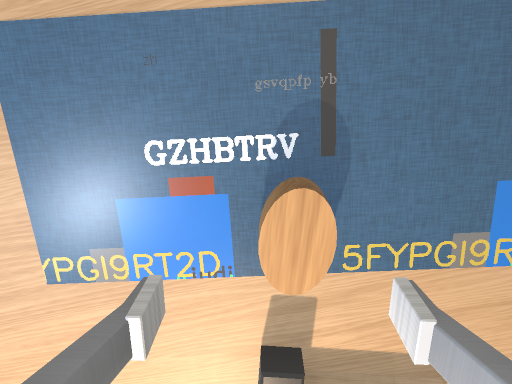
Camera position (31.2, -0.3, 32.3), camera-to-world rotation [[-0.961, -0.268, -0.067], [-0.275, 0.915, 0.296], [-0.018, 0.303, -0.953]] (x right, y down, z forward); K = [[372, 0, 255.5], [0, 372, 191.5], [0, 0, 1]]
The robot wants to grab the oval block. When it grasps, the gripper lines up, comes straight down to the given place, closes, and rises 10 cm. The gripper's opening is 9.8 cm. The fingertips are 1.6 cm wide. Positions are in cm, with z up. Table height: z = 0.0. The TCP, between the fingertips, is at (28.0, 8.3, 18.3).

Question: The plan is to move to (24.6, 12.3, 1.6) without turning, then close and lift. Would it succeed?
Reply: Yes.
